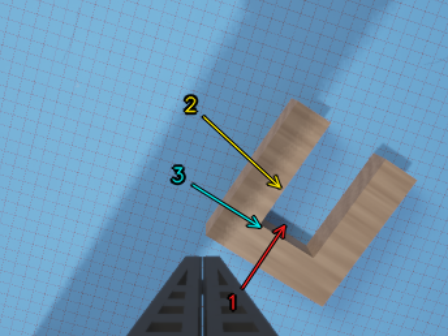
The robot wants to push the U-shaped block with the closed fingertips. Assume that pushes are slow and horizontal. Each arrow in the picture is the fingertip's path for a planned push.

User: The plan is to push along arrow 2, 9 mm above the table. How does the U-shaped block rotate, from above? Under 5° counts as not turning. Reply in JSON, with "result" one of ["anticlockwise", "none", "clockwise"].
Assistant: {"result": "none"}
